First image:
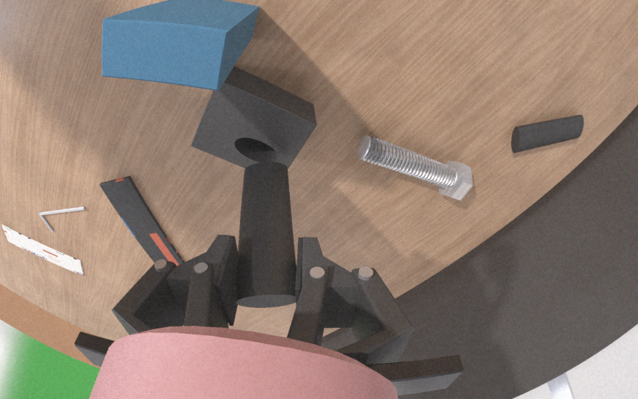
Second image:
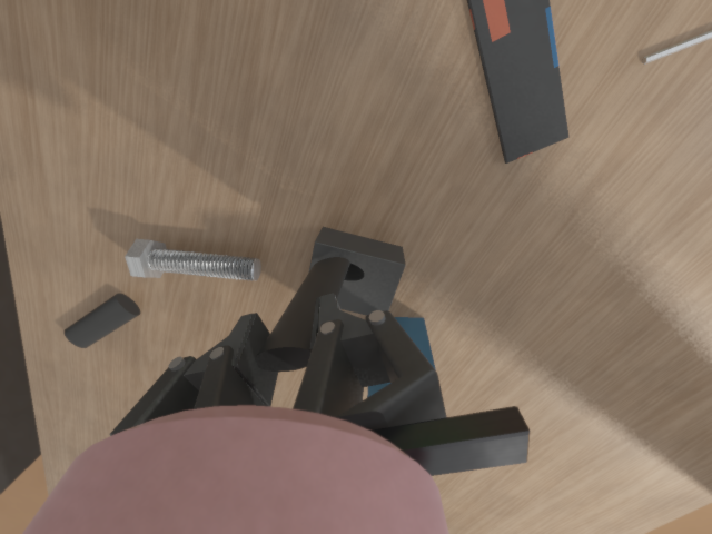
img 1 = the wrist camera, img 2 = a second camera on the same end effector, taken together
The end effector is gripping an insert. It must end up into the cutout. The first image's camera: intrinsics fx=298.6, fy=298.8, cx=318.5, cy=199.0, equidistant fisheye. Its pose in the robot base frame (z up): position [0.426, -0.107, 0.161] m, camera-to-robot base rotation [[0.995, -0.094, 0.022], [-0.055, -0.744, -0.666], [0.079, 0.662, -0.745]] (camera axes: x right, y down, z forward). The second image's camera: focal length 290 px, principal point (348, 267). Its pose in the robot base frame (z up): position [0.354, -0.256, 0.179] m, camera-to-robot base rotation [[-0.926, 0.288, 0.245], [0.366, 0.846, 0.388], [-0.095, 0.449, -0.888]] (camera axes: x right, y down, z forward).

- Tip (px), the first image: (265, 169)
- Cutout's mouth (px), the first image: (256, 150)
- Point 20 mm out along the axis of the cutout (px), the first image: (253, 173)
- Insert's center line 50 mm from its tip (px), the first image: (266, 246)
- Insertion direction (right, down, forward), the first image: [-0.08, -0.66, 0.75]
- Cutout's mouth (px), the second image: (343, 270)
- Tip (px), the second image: (330, 266)
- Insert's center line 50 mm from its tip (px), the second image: (305, 317)
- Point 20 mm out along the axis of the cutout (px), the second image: (339, 288)
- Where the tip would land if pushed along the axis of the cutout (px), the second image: (332, 261)
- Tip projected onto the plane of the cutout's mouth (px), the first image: (266, 162)
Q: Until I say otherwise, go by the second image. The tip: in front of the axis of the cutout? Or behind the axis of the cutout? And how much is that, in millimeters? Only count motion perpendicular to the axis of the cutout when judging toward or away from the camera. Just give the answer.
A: In front, 4 mm
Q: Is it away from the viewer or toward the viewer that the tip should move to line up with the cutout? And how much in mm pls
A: Away, 4 mm
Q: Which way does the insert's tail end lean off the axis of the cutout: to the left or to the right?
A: Left
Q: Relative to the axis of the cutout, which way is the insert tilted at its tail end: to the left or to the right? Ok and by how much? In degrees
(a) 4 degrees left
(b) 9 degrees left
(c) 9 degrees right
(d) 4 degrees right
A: a
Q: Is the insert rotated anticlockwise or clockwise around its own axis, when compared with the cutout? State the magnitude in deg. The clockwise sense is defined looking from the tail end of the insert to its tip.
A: Anticlockwise, 30 degrees
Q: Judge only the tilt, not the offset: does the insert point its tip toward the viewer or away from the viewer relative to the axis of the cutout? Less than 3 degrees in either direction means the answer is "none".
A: none
